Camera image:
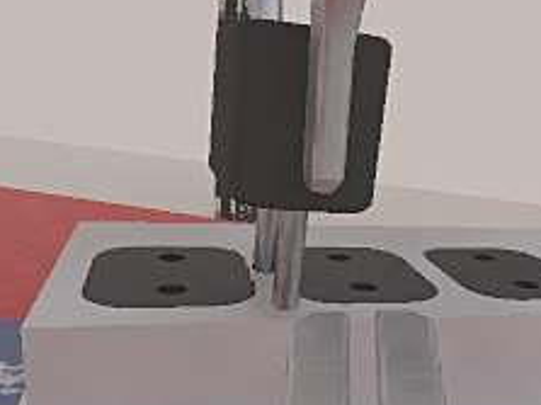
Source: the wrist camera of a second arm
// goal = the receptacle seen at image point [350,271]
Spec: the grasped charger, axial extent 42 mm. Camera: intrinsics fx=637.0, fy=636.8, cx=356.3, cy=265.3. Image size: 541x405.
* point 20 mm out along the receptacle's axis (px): (358, 173)
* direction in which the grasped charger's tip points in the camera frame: [-0.12, 0.96, 0.27]
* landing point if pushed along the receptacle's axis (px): (273, 296)
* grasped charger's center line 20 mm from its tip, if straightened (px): (278, 173)
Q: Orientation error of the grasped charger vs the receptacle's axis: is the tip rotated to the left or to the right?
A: left
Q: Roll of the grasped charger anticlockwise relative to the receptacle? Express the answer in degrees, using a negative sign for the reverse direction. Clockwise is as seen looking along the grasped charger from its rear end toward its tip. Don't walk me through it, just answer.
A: 2
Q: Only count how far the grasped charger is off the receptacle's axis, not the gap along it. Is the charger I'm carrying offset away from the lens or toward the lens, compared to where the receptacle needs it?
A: It's offset toward the lens.
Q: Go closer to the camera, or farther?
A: Farther.
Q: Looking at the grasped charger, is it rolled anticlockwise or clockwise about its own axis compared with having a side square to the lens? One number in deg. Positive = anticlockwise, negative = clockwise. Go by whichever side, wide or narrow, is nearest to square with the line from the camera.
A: 13
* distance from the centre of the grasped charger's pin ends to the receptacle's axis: 22.4 mm
